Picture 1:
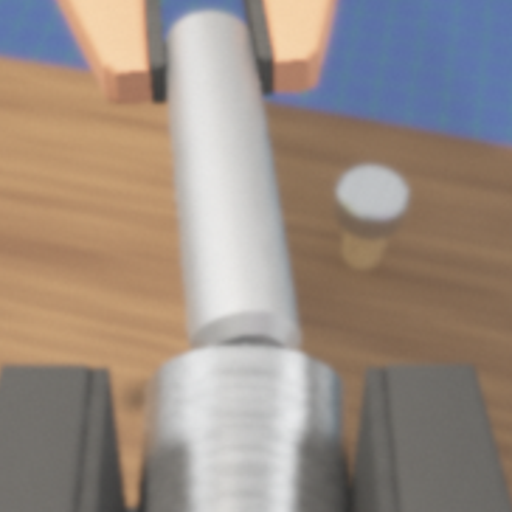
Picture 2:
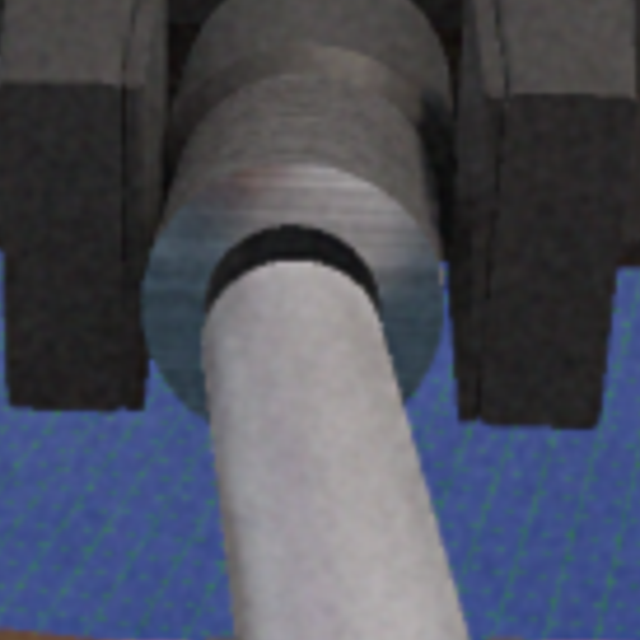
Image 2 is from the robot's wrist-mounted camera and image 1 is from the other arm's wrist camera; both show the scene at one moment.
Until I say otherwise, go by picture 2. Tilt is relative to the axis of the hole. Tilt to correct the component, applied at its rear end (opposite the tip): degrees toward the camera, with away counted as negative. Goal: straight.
4°
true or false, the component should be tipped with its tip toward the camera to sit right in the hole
false
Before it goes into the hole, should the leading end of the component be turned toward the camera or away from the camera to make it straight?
away
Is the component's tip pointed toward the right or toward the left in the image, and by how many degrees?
Toward the left, 7°
